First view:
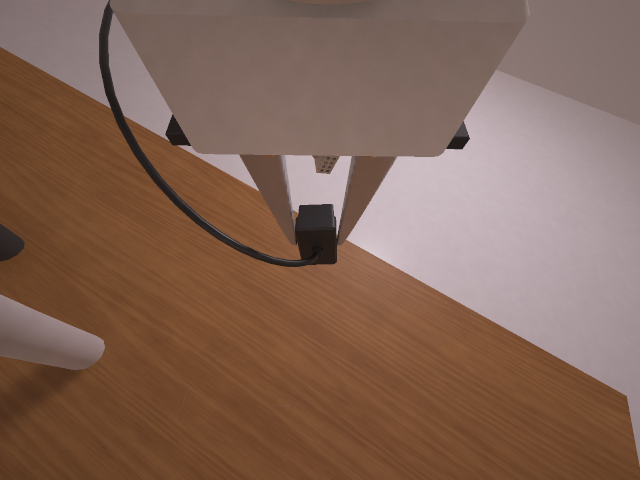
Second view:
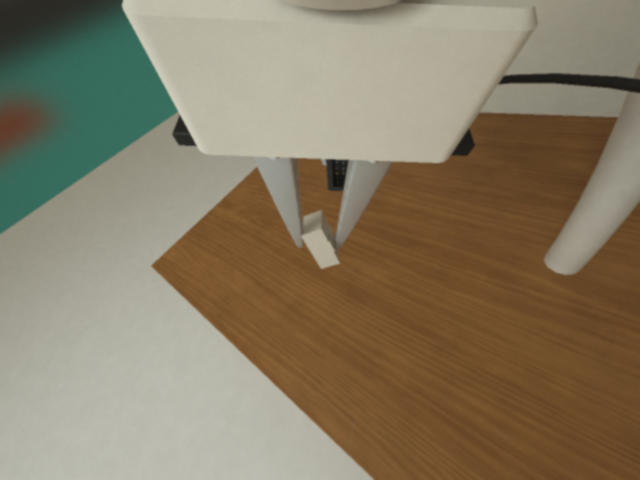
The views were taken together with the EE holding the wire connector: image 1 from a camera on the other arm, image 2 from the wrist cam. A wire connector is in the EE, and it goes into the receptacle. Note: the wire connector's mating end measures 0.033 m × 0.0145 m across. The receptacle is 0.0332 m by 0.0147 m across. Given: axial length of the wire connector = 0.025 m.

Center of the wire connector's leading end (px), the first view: (328, 162)
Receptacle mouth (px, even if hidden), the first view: (318, 224)
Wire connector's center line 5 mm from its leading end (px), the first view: (328, 158)
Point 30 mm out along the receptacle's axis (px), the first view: (318, 197)
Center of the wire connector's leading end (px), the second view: (321, 229)
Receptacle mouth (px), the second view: (340, 174)
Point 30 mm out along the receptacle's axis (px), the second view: (337, 197)
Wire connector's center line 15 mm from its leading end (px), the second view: (321, 241)
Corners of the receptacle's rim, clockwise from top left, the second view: (331, 159), (348, 159), (347, 187), (332, 187)
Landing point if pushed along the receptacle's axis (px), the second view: (329, 169)
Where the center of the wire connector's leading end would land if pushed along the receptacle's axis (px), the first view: (329, 219)
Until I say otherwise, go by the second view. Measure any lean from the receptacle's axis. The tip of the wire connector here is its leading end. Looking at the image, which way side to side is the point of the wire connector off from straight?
Left
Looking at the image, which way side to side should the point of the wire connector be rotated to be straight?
Right
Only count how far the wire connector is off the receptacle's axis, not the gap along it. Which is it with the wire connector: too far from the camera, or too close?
Too close to the camera, 4.3 mm.
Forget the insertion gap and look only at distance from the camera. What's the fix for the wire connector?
Move it away from the camera.
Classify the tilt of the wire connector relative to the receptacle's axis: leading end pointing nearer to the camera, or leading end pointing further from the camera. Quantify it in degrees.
17° further
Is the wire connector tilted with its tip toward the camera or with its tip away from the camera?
It's tilted 17° with its tip away from the camera.
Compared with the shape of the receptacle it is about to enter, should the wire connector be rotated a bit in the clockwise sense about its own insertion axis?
Yes
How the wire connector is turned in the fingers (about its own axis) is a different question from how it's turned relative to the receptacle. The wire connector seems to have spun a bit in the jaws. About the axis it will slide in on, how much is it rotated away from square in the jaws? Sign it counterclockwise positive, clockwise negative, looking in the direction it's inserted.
25°
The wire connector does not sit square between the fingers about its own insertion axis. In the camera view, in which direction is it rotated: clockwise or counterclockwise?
Counterclockwise
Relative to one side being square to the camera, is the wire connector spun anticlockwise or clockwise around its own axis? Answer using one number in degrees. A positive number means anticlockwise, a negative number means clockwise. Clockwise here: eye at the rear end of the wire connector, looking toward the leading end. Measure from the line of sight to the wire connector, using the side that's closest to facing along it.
24
